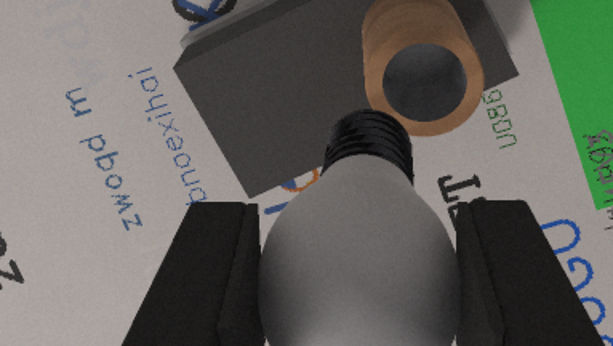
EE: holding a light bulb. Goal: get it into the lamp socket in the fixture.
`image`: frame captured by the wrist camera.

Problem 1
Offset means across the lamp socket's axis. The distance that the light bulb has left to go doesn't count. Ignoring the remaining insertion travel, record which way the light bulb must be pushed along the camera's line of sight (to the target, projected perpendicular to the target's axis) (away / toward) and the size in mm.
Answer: Toward, 4 mm
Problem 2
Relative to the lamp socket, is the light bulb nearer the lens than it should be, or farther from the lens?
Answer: Farther
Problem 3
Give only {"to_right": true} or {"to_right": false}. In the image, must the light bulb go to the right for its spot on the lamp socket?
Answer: {"to_right": true}
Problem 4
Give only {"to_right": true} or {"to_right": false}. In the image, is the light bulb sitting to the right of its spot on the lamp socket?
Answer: {"to_right": false}
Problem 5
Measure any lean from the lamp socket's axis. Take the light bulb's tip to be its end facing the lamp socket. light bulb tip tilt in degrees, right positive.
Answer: 4
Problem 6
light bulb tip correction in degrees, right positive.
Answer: -4
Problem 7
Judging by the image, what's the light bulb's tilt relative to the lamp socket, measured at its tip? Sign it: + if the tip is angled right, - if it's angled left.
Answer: 4°
